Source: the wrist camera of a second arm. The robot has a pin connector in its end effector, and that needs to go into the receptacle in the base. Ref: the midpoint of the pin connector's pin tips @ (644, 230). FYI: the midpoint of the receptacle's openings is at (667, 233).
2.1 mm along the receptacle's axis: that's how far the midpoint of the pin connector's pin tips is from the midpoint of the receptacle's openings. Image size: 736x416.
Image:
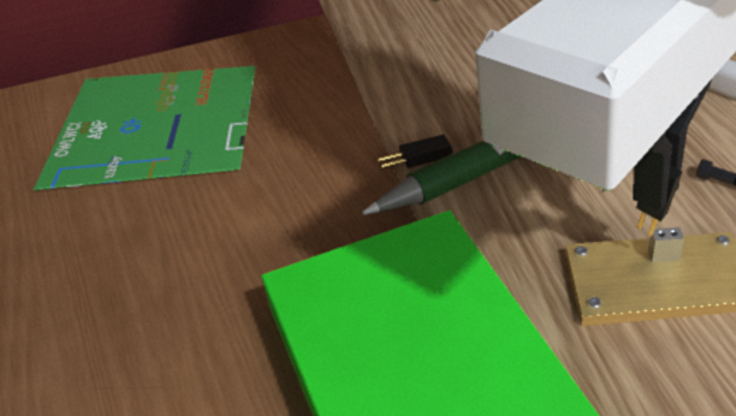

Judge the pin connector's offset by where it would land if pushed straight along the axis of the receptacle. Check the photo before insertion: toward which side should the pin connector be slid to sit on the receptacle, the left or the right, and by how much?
The right, 9.1 mm

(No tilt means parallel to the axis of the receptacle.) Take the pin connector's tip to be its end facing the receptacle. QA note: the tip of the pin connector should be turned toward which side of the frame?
Right

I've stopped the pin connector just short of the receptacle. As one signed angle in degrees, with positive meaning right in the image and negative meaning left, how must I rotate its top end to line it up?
-7°
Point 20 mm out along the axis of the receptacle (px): (674, 195)
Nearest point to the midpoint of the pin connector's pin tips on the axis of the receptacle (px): (668, 229)
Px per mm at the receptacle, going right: 2.5

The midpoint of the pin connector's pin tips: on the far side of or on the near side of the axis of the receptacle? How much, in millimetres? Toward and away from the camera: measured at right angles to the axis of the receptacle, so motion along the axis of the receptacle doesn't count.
2.9 mm to the near side
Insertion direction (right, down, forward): [-0.04, 0.79, 0.61]

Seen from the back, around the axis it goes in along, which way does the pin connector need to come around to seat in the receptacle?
Counterclockwise

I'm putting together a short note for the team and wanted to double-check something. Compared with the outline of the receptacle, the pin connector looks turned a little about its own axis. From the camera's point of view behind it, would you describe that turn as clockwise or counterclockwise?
Clockwise
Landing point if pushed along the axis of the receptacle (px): (644, 234)
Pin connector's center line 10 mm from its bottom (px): (650, 213)
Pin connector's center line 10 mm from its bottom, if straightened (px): (647, 211)
